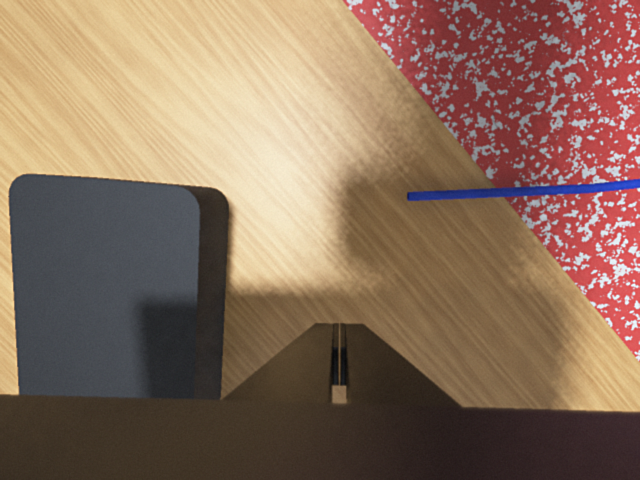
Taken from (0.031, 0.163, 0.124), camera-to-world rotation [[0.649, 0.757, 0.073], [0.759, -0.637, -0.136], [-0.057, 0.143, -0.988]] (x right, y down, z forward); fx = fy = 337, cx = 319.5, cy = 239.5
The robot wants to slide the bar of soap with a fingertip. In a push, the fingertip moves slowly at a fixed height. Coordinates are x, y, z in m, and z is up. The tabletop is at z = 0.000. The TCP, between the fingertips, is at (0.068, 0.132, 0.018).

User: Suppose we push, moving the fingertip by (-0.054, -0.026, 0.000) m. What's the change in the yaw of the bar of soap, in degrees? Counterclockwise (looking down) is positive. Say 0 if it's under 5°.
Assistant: 19

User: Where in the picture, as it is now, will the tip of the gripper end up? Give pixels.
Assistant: (173, 264)
